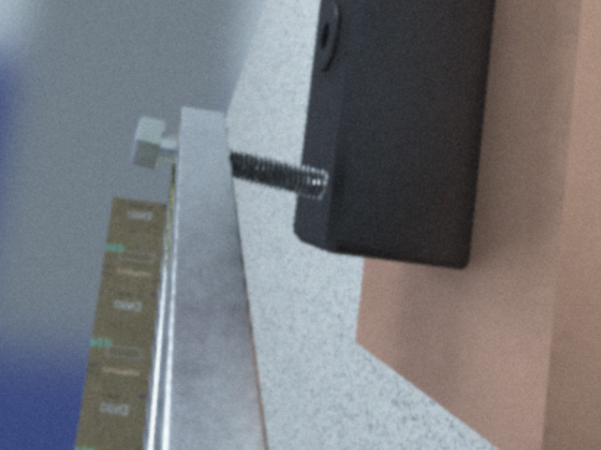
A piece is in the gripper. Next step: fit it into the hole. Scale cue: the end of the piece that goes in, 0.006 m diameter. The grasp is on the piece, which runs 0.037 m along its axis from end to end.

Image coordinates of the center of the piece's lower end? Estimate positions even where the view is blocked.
(323, 185)
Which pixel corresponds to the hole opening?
(324, 36)
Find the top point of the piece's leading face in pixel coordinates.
(327, 171)
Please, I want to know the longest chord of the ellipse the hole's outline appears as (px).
29
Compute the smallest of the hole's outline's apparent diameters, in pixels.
7
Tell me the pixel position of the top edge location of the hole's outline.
(327, 22)
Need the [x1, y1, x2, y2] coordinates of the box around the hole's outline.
[320, 22, 329, 50]
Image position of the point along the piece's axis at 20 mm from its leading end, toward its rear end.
(222, 161)
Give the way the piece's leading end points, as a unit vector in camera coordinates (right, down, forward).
[0.97, 0.23, 0.00]
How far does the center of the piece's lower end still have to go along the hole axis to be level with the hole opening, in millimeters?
2 mm
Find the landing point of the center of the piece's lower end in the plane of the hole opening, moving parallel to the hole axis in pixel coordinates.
(335, 187)
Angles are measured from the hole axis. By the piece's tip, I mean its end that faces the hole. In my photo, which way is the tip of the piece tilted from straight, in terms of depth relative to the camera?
Toward the camera
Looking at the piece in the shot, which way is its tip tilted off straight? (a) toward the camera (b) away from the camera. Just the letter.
a
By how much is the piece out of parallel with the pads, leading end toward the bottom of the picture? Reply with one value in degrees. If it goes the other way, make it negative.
3
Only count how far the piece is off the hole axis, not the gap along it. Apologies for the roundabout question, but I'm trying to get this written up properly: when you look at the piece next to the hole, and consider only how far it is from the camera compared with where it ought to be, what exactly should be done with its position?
Move it farther from the camera
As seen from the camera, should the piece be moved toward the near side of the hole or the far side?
far
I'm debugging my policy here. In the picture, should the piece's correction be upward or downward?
Upward
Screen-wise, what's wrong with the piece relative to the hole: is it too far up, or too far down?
It's too far down on the screen.
